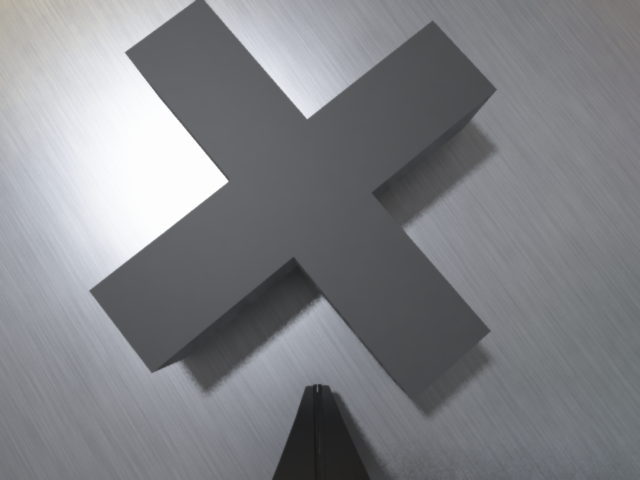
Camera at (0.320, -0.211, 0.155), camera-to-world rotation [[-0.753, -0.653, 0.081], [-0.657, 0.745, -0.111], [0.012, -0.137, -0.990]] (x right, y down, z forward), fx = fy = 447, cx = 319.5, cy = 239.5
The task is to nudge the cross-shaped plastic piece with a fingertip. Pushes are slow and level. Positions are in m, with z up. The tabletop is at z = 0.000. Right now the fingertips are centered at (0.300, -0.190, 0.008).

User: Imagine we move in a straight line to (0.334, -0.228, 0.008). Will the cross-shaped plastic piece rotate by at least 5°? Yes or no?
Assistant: Yes

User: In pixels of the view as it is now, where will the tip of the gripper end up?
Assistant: (315, 234)

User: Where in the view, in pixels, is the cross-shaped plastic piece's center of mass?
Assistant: (302, 198)

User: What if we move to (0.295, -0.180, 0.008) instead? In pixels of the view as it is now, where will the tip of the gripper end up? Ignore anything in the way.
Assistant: (306, 430)
